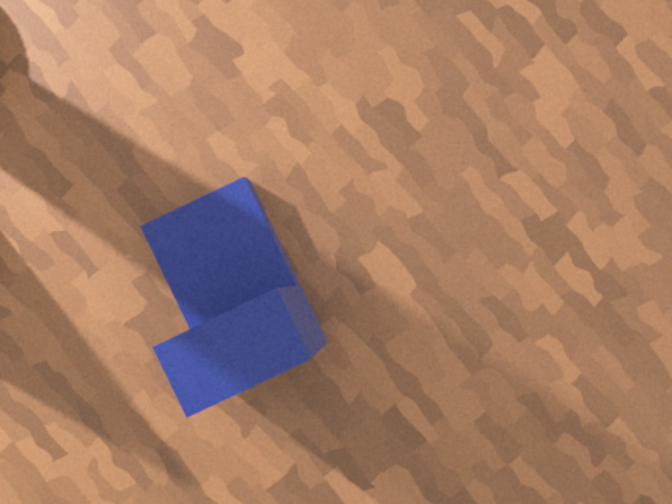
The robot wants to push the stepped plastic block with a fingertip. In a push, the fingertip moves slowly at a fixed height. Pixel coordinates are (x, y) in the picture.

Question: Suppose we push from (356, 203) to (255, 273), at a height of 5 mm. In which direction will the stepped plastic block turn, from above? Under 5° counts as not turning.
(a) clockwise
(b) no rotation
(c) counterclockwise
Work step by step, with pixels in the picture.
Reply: In the picture, it goes mostly left.
The center of mass is at (241, 318). Projected to the push's height, it's at (251, 315).
The push's line passes above the center of mass.
Pushing left, above the center of mass, turns it counterclockwise.
Answer: c
